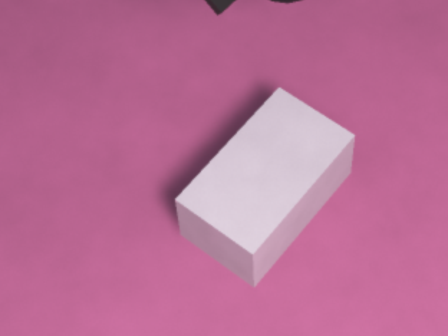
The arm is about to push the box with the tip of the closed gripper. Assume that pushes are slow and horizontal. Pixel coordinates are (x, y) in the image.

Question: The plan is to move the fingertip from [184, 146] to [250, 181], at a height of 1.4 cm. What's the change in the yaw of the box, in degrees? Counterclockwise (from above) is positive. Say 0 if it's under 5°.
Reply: 0
